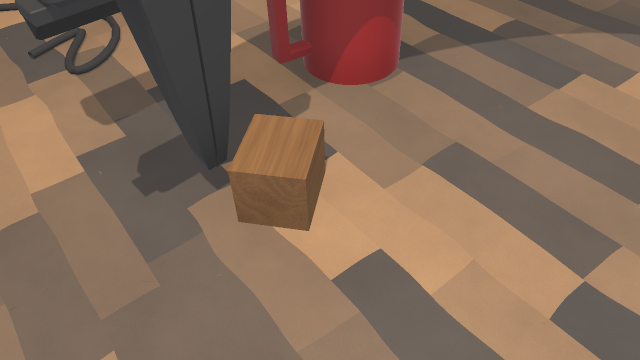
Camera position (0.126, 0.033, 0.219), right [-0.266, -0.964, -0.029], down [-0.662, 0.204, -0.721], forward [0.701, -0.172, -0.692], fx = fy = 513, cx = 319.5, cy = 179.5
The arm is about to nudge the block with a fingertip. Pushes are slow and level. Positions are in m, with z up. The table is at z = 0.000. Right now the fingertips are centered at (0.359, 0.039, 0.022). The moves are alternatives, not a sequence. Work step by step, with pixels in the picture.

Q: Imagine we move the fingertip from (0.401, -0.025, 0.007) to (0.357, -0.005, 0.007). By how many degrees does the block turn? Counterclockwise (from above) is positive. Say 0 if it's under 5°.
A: Center of mass: (281, 171)
Path: (303, 119) to (288, 167)
The line of the push goes through the center of mass.
That leaves almost no lever to turn it.
Answer: 0

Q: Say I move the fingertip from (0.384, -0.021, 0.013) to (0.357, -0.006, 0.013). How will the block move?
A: Center of mass: (281, 171)
Path: (303, 129) to (290, 161)
The line of the push goes through the center of mass.
That leaves almost no lever to turn it.
Answer: It slides along with almost no turn.
